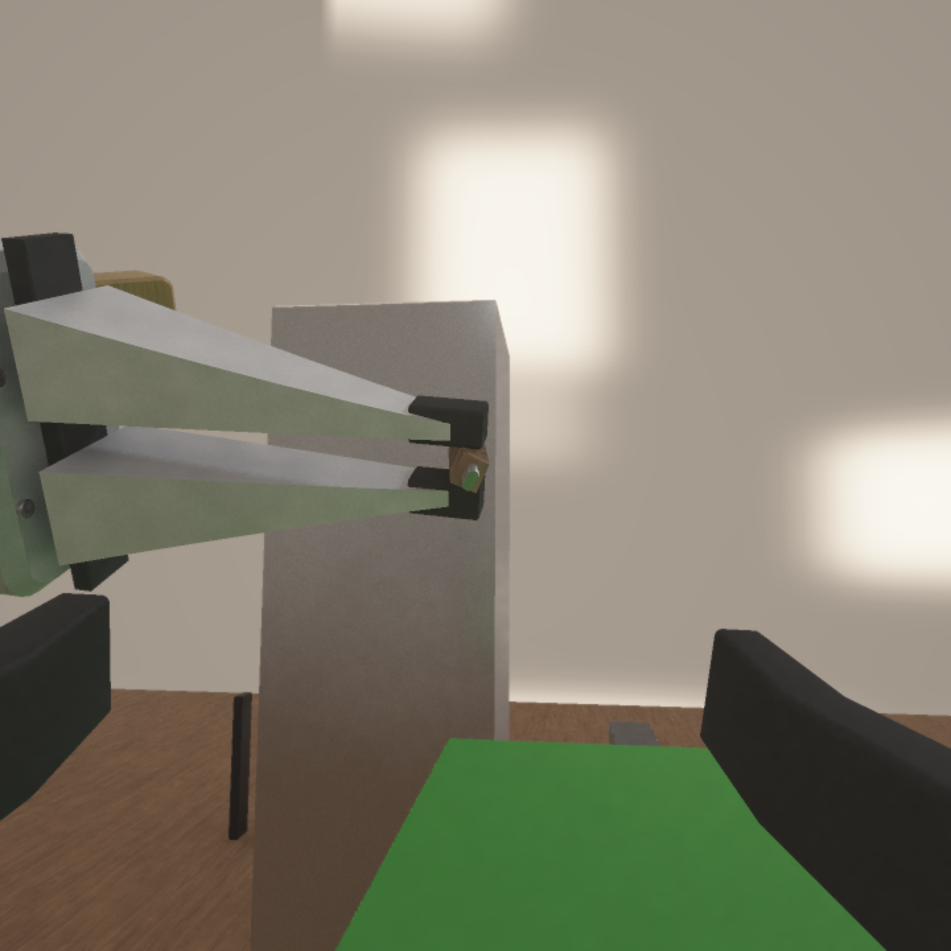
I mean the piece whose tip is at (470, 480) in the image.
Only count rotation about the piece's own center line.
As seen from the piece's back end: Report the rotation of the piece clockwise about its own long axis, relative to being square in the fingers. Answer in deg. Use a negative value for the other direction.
-22
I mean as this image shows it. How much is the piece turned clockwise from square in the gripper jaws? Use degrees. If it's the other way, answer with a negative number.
+22
